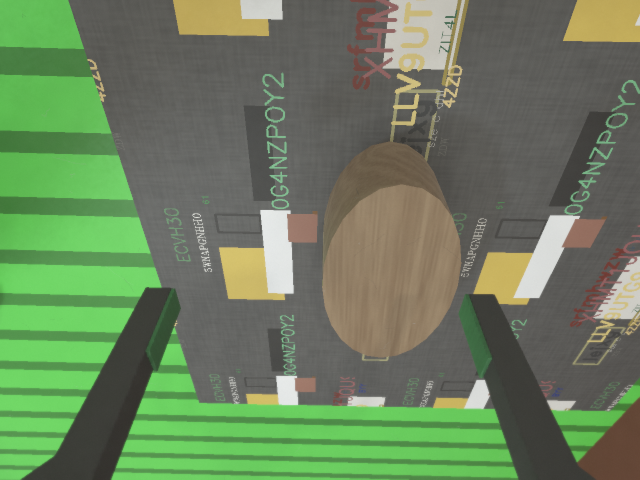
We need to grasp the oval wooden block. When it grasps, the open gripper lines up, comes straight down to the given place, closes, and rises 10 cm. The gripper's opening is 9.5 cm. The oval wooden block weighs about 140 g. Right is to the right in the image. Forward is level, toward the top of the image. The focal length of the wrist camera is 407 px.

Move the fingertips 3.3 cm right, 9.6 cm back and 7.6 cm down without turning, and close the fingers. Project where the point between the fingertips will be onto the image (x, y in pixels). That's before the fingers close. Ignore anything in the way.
(373, 317)

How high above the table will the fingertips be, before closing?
1.1 cm

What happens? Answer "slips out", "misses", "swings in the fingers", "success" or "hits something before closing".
slips out

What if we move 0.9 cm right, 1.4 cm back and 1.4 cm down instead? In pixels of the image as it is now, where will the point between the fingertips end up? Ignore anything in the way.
(343, 300)

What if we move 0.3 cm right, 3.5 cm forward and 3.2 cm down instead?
(329, 162)
